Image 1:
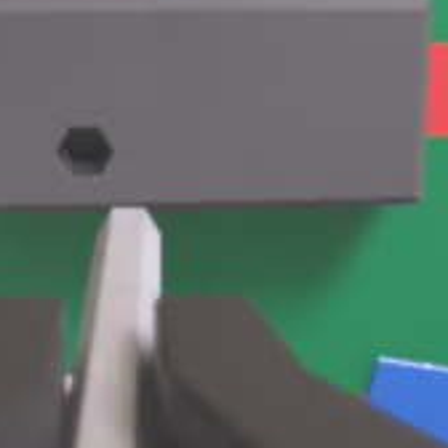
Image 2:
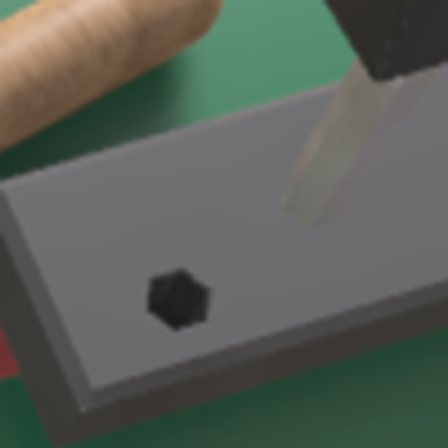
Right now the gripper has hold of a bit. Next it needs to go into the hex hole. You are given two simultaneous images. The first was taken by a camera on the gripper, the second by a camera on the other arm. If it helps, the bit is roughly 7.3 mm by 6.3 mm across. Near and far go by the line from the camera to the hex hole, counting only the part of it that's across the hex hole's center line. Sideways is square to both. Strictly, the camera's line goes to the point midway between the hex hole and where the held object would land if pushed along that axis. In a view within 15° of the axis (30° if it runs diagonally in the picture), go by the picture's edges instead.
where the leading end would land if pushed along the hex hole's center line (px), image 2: (229, 306)
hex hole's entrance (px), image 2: (178, 300)
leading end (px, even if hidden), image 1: (128, 232)
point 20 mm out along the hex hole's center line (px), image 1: (83, 195)
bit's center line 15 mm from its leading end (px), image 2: (356, 129)
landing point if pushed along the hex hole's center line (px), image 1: (122, 170)
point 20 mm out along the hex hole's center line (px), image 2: (236, 222)
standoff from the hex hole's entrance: 26.7 mm
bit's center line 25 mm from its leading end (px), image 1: (122, 305)
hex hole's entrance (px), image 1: (84, 153)
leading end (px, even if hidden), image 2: (312, 201)
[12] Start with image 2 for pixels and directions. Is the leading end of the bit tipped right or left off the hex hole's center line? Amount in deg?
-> 4° right
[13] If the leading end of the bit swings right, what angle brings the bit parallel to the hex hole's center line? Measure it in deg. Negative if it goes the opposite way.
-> -4
